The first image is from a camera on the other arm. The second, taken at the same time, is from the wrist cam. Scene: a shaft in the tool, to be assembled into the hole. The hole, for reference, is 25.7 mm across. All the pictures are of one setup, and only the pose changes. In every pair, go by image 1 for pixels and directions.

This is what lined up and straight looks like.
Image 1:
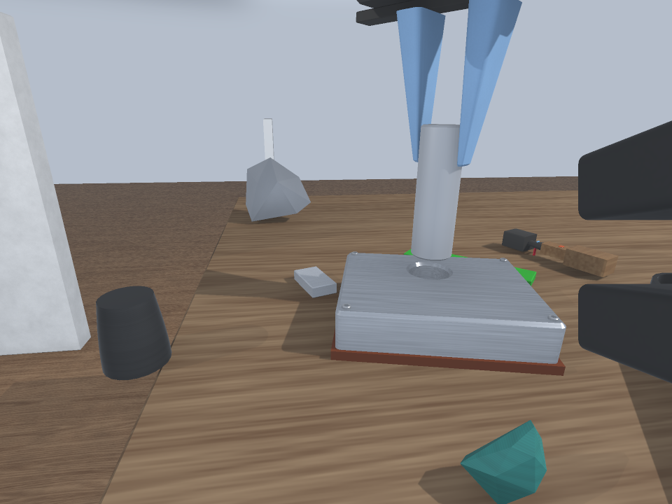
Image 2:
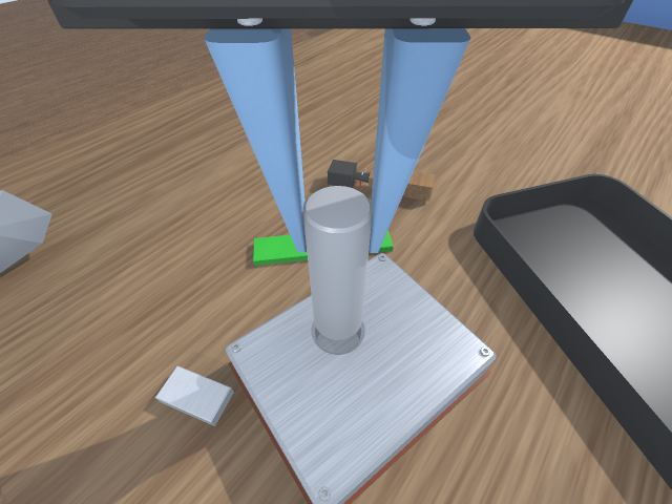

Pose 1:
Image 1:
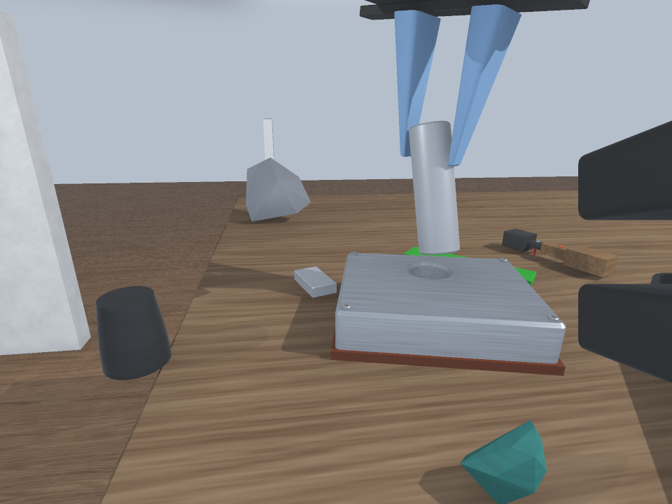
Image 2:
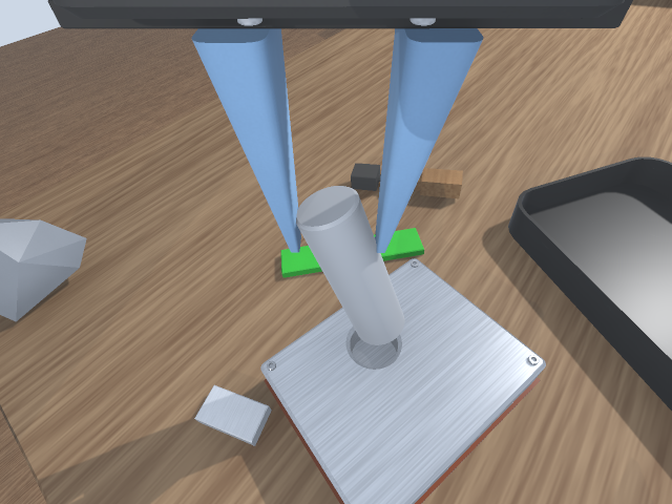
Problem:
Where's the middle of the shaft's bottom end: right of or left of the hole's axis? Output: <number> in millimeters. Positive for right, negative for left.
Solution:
5.1
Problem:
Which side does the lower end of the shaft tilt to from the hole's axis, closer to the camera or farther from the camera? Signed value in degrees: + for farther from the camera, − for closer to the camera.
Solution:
-11
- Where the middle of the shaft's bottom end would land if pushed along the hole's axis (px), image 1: (437, 270)
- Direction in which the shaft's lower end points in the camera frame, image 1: [0.11, 0.99, 0.11]

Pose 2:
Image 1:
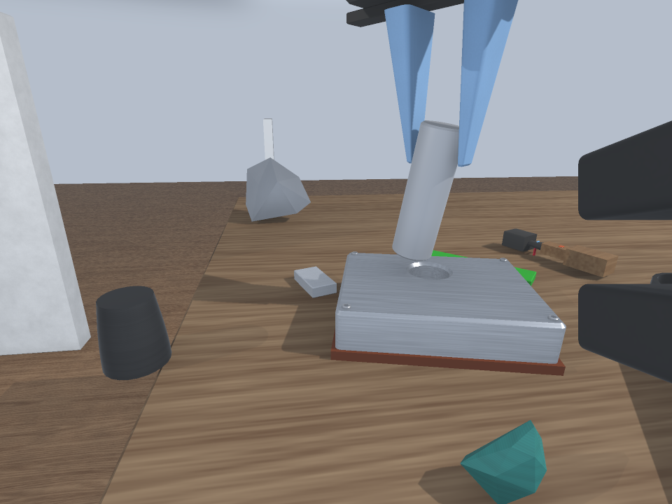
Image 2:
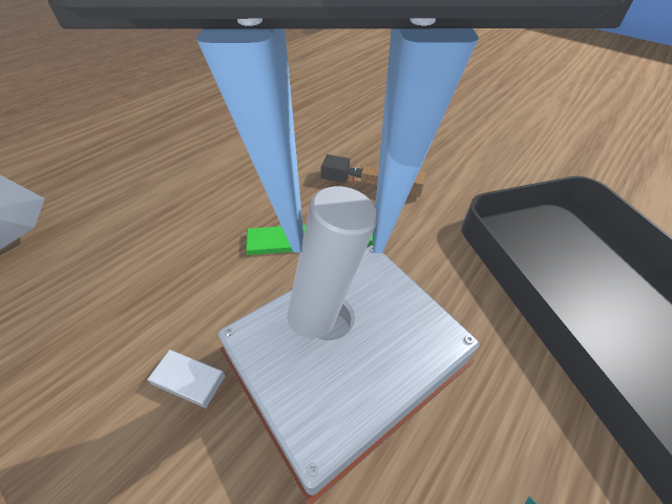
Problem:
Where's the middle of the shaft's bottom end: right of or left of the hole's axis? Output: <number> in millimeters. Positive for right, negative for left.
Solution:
-12.3
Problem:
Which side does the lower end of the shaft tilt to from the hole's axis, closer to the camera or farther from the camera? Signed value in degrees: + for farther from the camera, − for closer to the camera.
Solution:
5
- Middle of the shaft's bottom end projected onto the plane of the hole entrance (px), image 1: (409, 270)
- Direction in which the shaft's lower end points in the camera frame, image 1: [-0.14, 0.88, 0.45]
